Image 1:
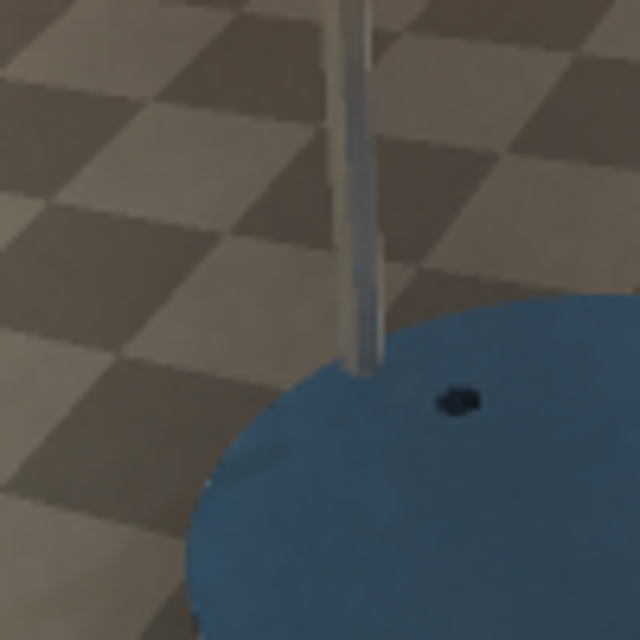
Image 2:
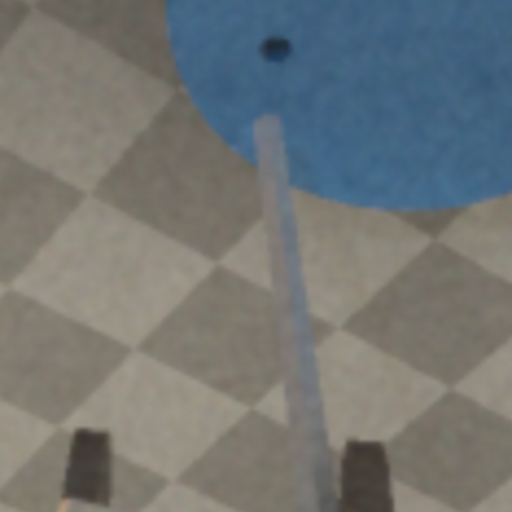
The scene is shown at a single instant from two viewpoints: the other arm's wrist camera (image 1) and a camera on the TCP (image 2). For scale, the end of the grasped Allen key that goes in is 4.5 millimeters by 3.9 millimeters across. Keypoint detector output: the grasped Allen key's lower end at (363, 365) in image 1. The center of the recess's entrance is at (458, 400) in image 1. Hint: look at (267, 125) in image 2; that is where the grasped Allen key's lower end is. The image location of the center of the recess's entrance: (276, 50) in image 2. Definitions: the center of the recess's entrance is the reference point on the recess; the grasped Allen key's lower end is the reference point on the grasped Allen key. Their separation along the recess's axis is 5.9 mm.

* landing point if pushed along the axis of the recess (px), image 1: (370, 411)
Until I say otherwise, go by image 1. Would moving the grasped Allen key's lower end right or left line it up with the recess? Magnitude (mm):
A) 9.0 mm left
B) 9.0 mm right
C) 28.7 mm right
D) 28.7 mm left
B
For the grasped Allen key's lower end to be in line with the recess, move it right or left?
right
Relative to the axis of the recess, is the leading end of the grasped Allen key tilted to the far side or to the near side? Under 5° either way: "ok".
ok
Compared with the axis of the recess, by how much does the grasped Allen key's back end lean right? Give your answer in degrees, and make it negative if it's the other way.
+4
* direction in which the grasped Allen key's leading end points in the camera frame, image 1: [0.03, 0.90, 0.44]
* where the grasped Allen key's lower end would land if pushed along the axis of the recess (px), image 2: (266, 100)
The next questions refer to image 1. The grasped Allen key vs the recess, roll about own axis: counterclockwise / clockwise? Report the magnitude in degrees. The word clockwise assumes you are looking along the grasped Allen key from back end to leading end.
Can't tell exactly from this view: probably between 29° clockwise and 5° counterclockwise. A closer look or another angle would help.
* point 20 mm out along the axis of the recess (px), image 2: (278, 138)
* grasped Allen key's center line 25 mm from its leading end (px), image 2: (282, 238)
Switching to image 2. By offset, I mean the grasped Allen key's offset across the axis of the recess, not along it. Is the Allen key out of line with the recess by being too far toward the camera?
No
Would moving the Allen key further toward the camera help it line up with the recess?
Yes
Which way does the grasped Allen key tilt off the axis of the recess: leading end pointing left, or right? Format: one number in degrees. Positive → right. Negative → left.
-4
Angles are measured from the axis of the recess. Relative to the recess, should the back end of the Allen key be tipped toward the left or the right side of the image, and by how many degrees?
Toward the left side, 4 degrees
